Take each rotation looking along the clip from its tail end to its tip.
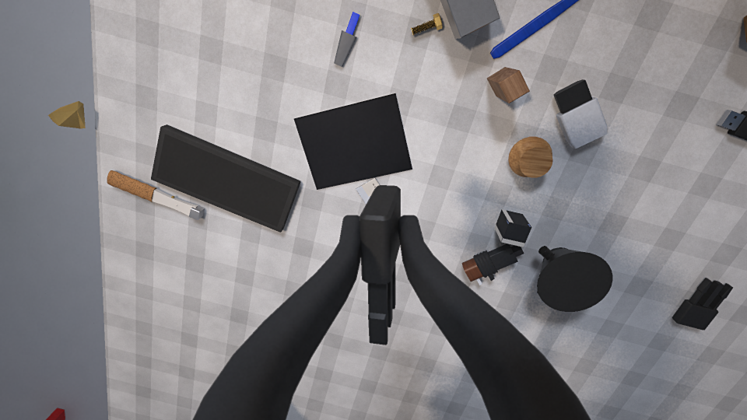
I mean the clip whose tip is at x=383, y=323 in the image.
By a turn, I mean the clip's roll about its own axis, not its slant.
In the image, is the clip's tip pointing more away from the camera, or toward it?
Away

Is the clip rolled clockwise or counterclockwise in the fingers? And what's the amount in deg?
11 degrees clockwise
